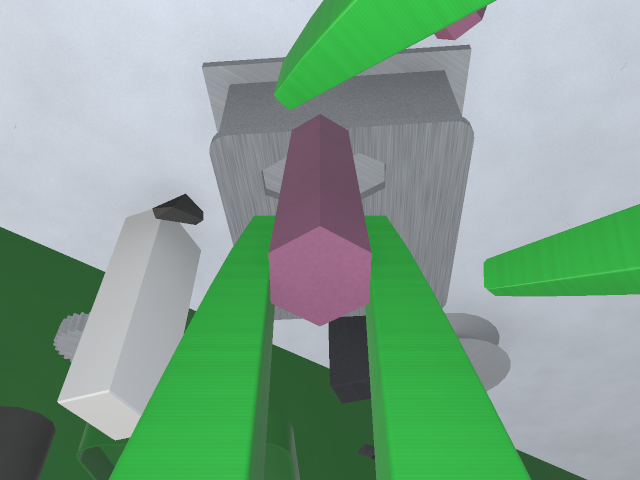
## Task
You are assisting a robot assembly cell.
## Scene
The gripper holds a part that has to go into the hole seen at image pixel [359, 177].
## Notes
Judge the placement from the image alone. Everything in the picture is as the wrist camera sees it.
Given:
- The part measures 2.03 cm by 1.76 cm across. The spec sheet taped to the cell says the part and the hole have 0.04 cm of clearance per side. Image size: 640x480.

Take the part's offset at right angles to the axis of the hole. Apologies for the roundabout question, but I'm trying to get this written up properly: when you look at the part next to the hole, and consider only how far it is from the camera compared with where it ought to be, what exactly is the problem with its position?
It's too close to the camera
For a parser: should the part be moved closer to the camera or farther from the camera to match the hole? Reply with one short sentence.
It should be moved farther from the camera.
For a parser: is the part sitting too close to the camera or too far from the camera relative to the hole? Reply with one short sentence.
It is too close to the camera.
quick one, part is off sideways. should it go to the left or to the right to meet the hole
to the right
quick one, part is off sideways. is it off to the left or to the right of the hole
to the left
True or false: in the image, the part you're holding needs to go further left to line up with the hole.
False
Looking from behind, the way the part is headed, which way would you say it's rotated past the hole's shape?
Clockwise.
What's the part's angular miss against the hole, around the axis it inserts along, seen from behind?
4 degrees clockwise
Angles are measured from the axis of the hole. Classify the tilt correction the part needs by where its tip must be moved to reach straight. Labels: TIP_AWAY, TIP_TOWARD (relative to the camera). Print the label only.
TIP_TOWARD
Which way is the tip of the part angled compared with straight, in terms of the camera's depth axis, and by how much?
Away from the camera, 19°
